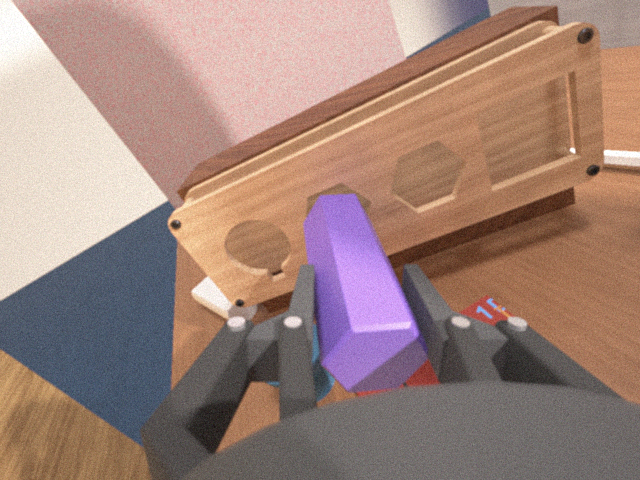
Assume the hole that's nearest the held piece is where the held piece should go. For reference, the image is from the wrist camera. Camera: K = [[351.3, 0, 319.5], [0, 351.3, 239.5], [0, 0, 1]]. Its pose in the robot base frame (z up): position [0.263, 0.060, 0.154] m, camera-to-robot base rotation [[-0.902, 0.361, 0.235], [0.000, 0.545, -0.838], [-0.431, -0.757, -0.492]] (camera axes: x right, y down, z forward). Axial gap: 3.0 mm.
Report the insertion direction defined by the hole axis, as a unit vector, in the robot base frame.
[0.00, -1.00, 0.00]
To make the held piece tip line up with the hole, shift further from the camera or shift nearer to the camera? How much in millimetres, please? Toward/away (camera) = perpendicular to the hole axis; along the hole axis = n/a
0.9 mm nearer
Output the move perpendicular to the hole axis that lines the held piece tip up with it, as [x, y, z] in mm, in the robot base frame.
[-0.9, 0.0, 0.6]
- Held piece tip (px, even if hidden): [336, 220]
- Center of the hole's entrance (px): [337, 215]
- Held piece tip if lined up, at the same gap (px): [337, 218]
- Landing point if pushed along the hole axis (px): [336, 217]
